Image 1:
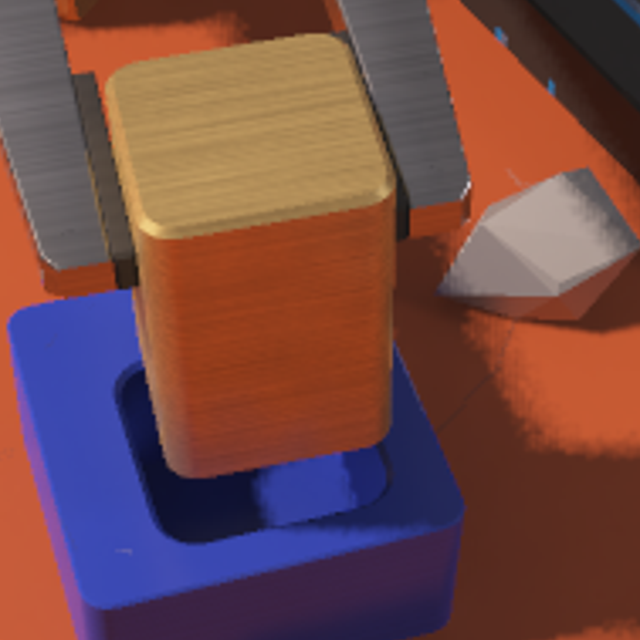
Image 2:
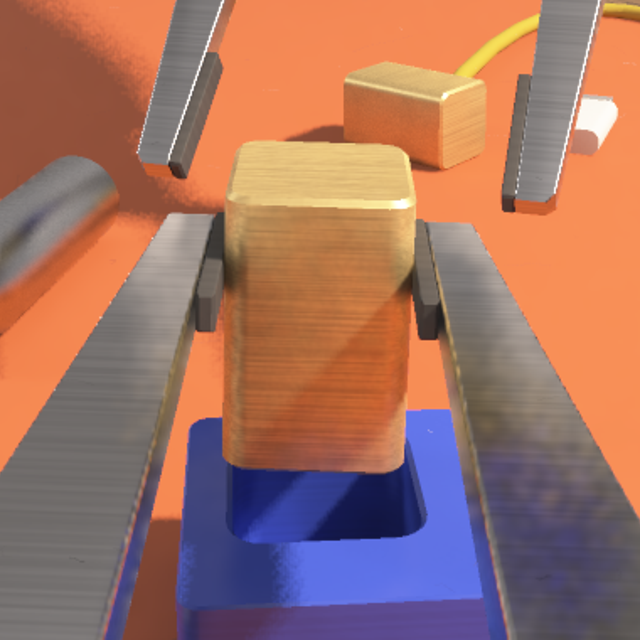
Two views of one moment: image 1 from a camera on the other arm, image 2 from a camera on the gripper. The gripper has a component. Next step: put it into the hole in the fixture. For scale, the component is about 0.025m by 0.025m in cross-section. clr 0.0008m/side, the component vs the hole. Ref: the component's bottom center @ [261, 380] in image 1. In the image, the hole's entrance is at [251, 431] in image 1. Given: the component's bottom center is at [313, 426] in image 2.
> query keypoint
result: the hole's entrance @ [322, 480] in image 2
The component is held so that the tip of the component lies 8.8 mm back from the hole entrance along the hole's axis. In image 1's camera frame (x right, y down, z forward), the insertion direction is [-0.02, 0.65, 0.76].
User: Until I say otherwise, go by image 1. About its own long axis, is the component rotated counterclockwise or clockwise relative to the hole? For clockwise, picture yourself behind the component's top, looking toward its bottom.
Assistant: Clockwise
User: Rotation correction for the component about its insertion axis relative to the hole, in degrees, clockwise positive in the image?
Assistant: -4.3
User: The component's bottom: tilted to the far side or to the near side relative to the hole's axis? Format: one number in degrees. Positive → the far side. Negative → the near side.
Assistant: +0.5
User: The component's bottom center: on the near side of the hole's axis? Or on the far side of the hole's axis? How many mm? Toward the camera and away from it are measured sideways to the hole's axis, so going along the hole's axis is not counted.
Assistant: Far side, 0.3 mm
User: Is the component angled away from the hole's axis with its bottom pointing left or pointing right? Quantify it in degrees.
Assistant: Right, 2.1°
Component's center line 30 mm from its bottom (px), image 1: [250, 192]
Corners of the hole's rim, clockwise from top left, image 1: [112, 370], [327, 324], [397, 494], [167, 548]
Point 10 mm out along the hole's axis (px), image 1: [251, 375]
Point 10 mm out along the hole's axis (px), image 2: [322, 418]
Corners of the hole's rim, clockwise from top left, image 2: [232, 435], [401, 428], [426, 532], [231, 541]
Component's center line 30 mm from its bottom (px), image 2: [319, 230]
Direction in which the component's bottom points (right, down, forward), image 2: [-0.03, 0.97, 0.22]
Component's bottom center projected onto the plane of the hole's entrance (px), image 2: [314, 480]
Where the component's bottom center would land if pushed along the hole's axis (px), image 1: [261, 429]
